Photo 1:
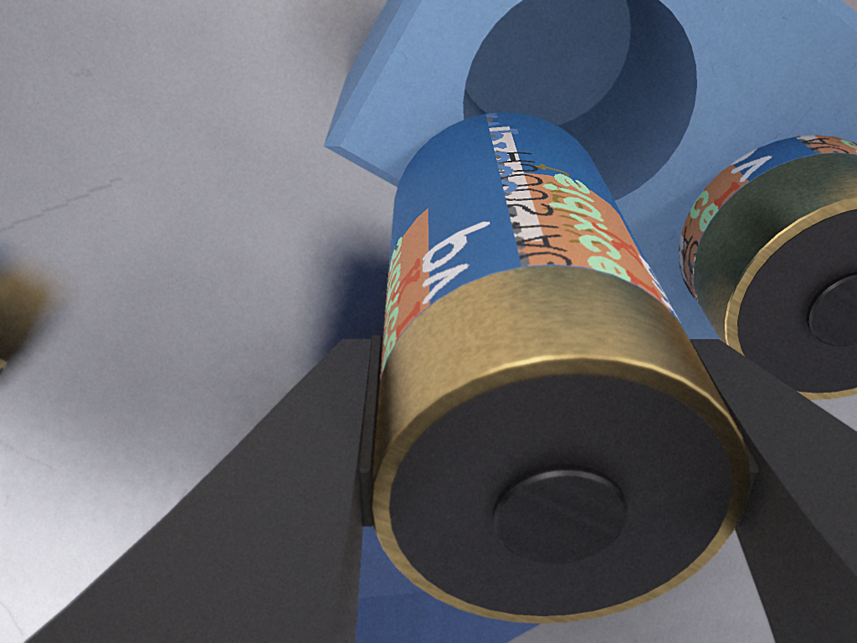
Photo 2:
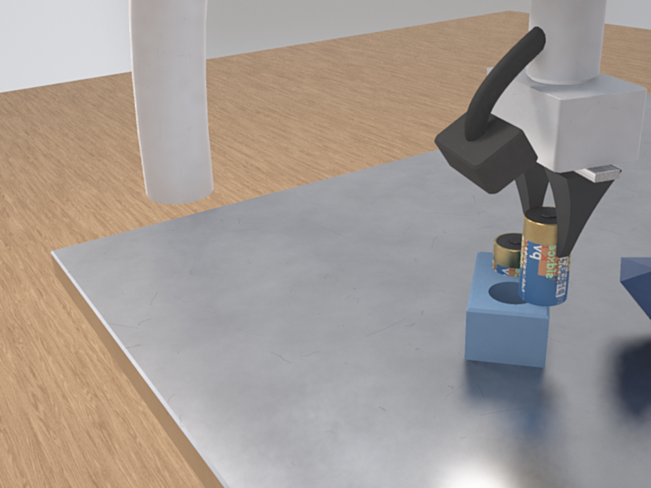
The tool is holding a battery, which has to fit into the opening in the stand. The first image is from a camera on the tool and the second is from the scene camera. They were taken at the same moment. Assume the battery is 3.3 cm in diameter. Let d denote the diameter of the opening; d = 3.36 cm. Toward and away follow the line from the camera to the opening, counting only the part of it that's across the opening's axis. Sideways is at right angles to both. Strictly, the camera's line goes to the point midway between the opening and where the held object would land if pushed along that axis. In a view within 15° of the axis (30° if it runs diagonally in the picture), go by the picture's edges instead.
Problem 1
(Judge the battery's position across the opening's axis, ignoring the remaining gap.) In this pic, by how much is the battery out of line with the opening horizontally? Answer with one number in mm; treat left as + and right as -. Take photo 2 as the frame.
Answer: -21 mm
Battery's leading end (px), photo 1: (498, 215)
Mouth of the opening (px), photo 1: (578, 104)
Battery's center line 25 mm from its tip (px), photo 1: (514, 297)
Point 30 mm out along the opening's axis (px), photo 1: (627, 184)
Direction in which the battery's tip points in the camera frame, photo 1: [0.00, -0.54, 0.84]
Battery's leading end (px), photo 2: (542, 295)
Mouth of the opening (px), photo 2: (512, 292)
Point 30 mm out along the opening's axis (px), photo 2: (515, 254)
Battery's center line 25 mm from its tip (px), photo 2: (545, 263)
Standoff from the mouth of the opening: 0 mm
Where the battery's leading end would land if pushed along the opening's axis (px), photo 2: (542, 295)
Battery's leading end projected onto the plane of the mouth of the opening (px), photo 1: (497, 215)
